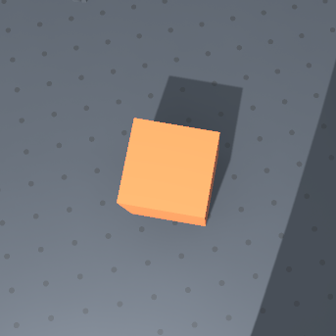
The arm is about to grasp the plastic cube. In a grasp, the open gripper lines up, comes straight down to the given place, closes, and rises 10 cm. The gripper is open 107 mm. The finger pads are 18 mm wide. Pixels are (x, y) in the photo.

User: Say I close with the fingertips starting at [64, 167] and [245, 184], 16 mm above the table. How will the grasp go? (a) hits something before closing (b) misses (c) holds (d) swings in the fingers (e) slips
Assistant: c
